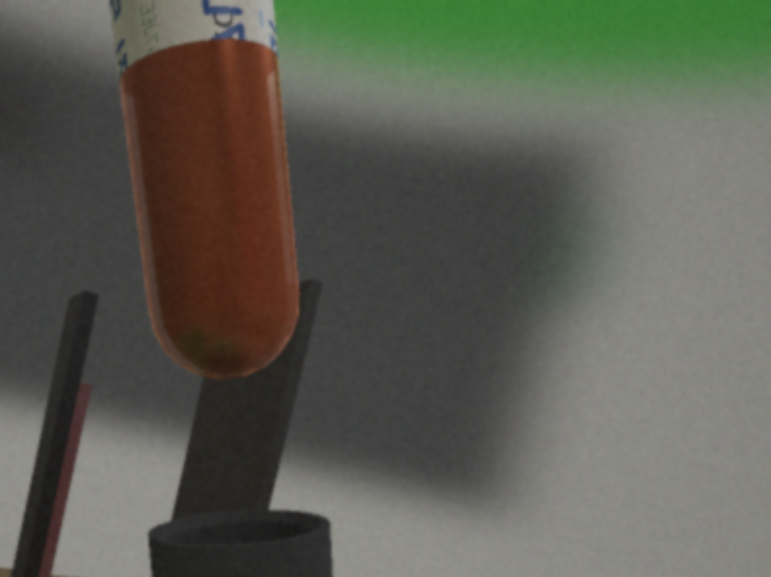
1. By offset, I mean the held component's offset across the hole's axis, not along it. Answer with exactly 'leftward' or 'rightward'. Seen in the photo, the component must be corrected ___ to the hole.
leftward
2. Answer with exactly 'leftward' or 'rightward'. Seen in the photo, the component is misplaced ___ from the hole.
rightward
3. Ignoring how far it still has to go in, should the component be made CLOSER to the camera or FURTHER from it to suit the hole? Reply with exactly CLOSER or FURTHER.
FURTHER
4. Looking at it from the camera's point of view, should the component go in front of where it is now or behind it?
behind
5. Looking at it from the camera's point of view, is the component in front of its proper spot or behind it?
front
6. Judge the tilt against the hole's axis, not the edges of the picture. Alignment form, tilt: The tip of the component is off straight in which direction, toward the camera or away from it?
The tip is off straight by 3° away from the camera.
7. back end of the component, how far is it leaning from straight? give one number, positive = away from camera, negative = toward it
-3°
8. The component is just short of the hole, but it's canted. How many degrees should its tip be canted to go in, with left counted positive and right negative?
+2°
